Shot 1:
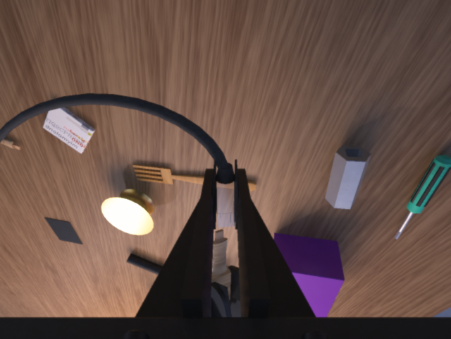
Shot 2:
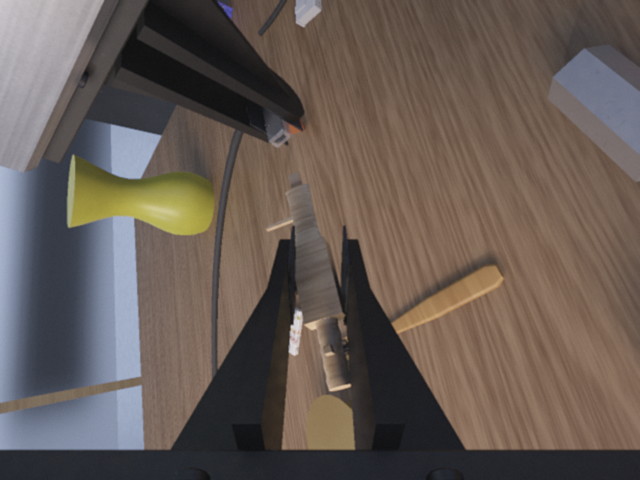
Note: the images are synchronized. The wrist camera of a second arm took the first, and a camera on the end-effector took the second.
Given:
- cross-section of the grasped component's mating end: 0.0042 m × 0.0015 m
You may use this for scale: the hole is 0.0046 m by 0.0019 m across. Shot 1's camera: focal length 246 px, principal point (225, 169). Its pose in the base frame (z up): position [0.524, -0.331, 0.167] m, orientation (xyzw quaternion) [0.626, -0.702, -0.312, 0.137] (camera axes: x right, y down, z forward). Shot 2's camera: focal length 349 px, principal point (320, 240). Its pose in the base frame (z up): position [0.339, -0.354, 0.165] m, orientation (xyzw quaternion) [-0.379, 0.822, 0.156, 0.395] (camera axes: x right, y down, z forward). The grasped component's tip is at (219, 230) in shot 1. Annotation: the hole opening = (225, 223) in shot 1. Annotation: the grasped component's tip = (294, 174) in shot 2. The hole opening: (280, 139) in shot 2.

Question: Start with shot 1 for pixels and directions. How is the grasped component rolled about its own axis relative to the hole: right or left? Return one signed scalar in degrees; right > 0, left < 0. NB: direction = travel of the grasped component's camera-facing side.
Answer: 20.1

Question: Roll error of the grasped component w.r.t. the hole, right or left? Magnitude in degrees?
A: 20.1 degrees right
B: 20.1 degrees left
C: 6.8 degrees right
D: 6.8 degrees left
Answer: A

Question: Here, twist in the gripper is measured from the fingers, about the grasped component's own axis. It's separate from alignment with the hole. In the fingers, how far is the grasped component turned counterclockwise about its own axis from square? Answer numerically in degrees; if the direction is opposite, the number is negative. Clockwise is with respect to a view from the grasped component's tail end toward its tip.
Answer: 19.7

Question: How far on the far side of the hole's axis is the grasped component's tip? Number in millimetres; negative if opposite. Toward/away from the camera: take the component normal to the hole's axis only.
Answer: 7.2

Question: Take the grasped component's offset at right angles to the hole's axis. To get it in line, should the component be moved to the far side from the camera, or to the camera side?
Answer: To the camera side, 7.2 mm.
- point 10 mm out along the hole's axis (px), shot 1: (225, 239)
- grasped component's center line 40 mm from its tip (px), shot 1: (219, 281)
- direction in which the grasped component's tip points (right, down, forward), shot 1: [0.01, -0.86, -0.51]
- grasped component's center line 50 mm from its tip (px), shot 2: (321, 300)
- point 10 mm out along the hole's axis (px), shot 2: (284, 158)
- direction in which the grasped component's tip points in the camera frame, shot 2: [-0.20, -0.83, 0.52]
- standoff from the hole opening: 11.4 mm
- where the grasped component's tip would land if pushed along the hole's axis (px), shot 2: (289, 153)
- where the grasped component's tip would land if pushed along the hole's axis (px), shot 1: (218, 213)
